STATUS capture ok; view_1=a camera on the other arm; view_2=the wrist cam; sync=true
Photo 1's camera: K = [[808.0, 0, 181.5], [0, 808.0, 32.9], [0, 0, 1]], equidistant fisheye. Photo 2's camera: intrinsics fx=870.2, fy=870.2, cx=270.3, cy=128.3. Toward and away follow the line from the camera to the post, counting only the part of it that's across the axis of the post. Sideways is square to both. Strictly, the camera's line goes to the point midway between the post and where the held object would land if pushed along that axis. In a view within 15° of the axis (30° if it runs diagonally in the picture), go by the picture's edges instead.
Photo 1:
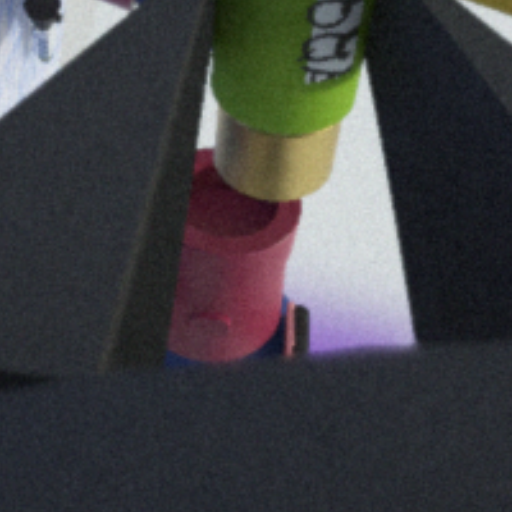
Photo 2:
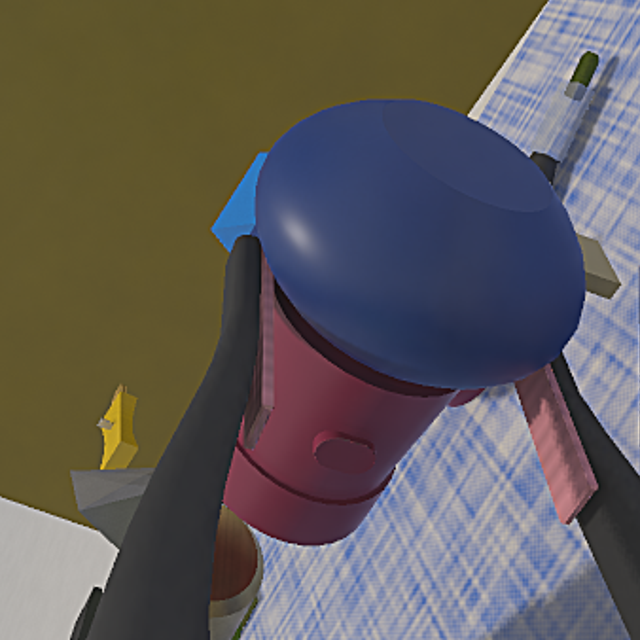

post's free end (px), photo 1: (272,165)
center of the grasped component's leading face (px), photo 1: (225,197)
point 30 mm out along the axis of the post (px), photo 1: (258,264)
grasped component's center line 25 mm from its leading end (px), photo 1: (214,270)
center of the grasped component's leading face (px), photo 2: (284,459)
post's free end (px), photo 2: (206,547)
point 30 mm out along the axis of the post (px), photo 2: (261,436)
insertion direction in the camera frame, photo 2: [-0.34, 0.83, 0.45]
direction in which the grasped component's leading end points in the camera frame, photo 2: [-0.37, 0.81, 0.44]
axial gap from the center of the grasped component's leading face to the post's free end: 18 mm
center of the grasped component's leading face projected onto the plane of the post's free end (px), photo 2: (252,521)
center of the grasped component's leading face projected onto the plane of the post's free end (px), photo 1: (231,135)
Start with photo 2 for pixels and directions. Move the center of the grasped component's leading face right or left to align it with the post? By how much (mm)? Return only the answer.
left, 5 mm
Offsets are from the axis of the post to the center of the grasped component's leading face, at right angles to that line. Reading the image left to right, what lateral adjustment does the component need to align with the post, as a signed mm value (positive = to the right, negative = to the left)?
-5 mm
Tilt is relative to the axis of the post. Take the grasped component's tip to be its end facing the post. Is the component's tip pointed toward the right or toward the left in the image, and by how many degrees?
Toward the left, 2°
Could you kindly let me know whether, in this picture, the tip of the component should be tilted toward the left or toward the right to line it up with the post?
The tip should be tilted toward the right.
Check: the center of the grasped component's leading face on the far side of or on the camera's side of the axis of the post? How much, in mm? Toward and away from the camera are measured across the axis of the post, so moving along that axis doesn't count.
far side, 10 mm
